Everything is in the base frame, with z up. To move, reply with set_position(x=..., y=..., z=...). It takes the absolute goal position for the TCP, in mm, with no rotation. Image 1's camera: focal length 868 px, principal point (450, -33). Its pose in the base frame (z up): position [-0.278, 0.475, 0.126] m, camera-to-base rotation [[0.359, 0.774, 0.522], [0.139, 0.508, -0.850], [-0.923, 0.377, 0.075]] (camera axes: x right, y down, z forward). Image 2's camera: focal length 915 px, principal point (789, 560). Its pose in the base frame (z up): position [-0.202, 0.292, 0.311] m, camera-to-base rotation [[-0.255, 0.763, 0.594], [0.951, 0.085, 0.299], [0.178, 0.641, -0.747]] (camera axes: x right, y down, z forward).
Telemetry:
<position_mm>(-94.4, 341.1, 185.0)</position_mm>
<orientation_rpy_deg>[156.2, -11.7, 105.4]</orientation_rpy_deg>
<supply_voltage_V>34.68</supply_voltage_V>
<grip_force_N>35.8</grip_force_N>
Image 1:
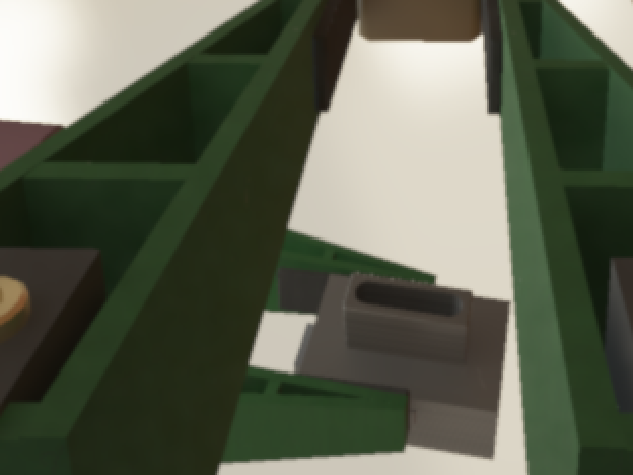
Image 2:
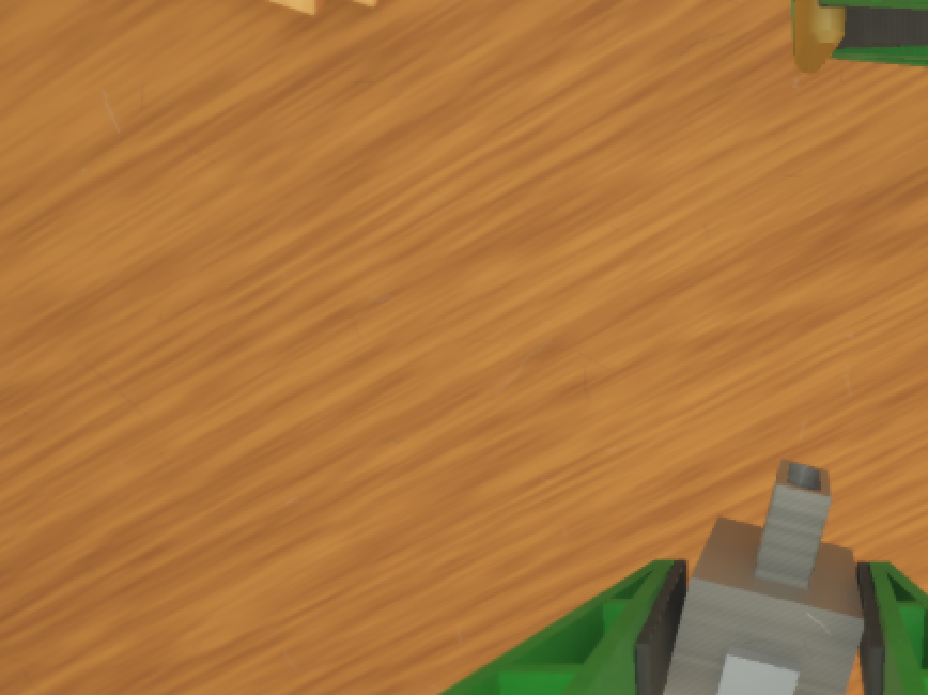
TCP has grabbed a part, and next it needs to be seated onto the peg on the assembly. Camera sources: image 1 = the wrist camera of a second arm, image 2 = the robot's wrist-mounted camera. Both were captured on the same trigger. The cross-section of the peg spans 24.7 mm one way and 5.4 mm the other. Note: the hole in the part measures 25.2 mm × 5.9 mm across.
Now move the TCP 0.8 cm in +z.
set_position(x=-94.4, y=341.1, z=193.0)
